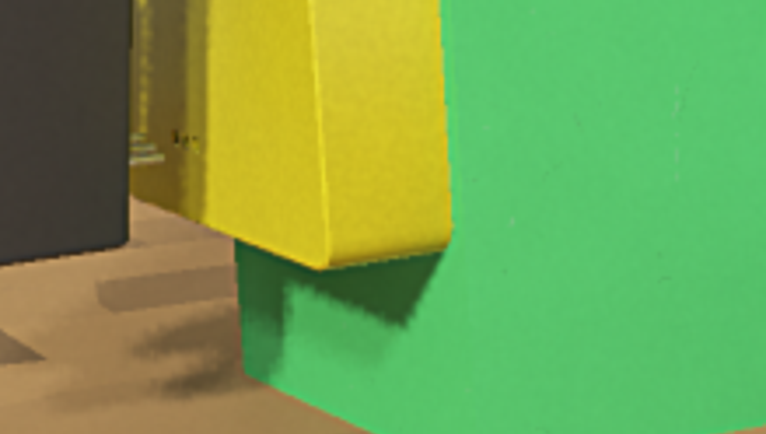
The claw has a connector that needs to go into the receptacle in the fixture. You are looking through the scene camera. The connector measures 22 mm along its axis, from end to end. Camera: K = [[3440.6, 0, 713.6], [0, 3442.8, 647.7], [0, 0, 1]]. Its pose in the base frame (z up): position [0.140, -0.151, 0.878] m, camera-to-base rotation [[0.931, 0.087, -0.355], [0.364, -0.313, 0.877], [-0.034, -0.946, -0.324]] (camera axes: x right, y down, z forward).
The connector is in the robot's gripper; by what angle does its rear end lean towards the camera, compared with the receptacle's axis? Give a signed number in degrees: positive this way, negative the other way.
-3

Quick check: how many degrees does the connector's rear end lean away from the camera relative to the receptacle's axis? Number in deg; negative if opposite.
3

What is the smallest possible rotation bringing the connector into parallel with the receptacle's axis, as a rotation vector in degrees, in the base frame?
[0, 0, 3]

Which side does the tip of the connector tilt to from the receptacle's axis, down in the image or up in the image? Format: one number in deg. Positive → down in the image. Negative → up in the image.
0

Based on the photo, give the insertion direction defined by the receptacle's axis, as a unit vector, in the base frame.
[0.60, 0.80, 0.00]

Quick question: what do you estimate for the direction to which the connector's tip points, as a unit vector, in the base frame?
[0.64, 0.77, 0.00]

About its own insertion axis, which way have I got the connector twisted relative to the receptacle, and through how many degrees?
Clockwise, through 15 degrees.

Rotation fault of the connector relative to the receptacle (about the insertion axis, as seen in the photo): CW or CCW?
CW
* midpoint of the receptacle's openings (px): (185, 141)
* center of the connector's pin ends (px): (153, 147)
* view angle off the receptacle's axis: 68 deg
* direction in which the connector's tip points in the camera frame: [0.87, -0.19, 0.45]
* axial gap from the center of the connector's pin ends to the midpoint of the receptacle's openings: 3 mm
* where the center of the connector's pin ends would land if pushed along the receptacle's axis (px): (185, 142)
